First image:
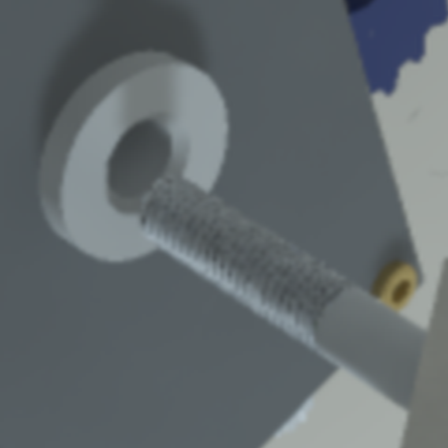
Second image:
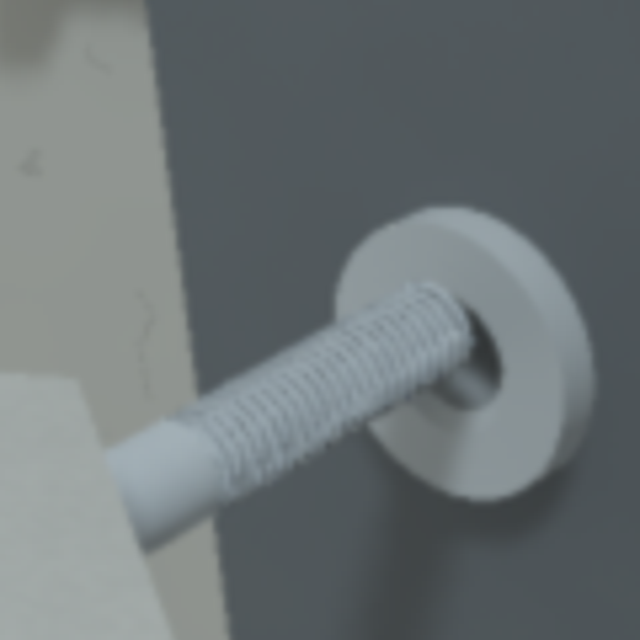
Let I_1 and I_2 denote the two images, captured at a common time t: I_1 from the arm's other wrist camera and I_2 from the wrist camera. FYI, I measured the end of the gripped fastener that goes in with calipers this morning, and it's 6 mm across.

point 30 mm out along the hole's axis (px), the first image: (420, 327)
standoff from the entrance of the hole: 0.0020 m

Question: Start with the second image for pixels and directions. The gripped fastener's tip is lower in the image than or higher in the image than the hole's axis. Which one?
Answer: higher

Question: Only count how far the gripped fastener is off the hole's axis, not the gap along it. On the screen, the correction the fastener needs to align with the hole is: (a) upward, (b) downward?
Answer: (b) downward
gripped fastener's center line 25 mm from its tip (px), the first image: (377, 345)

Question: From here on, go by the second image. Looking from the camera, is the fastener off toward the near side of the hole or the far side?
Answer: Near side

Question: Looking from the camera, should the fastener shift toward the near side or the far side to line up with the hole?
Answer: Far side
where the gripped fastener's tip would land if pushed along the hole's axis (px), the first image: (149, 198)
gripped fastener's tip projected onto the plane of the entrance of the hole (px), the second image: (454, 315)

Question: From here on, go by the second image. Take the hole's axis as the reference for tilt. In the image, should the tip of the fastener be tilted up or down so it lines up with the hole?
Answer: down

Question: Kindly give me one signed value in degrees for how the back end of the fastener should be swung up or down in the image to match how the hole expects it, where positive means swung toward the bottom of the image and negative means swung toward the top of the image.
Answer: -3°
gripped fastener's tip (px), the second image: (432, 326)
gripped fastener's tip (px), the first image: (165, 207)

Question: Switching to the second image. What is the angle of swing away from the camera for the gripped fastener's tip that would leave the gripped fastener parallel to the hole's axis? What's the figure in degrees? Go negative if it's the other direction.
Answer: -1
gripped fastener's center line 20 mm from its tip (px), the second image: (197, 463)
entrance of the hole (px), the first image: (147, 164)
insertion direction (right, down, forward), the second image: [0.76, -0.34, 0.55]
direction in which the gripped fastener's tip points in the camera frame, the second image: [0.73, -0.38, 0.57]
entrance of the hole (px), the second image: (444, 362)
